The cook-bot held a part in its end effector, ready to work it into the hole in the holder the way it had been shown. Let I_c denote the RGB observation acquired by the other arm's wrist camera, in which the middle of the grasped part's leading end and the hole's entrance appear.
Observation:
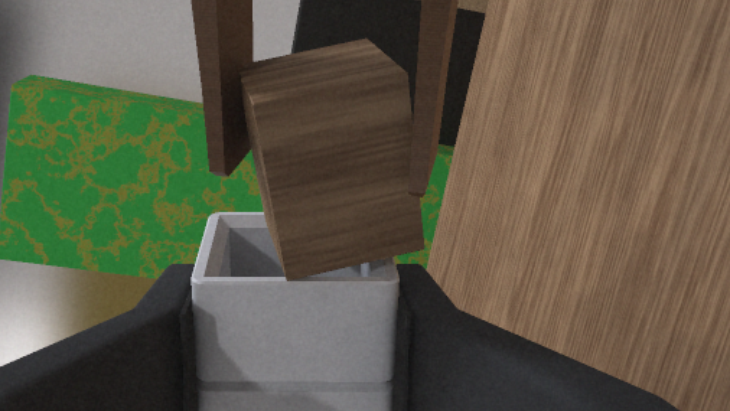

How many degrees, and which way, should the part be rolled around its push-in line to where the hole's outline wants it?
10° clockwise.
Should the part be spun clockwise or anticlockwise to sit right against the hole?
clockwise
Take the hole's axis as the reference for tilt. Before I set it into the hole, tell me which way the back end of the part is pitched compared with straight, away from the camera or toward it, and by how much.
Toward the camera by 6°
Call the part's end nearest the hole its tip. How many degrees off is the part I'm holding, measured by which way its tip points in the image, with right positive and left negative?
9°
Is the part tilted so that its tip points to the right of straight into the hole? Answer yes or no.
yes
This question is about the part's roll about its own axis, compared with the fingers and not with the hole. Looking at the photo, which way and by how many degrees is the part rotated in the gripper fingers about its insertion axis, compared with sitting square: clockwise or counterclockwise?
counterclockwise, 25°
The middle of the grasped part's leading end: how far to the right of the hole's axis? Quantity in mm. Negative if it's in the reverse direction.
8
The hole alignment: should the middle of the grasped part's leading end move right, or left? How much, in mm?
8 mm left
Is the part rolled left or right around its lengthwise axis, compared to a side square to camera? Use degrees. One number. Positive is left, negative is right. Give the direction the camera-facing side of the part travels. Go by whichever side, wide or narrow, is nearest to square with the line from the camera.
-9
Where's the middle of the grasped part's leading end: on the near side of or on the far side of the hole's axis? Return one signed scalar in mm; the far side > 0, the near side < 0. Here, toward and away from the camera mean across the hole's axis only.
-4
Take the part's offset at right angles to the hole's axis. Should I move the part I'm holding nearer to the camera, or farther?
I should move it farther.
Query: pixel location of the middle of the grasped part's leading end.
[340, 235]
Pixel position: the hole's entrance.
[295, 243]
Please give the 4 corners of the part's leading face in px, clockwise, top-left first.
[266, 223], [386, 196], [424, 249], [286, 281]
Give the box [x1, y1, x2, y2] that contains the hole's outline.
[216, 218, 373, 272]
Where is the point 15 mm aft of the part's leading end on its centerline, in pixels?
[328, 155]
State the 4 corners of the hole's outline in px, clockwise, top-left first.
[228, 218], [362, 218], [373, 272], [216, 272]
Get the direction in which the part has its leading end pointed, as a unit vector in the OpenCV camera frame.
[0.16, 0.86, 0.48]
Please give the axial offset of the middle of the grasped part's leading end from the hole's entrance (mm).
3
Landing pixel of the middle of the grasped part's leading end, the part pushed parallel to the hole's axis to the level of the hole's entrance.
[340, 251]
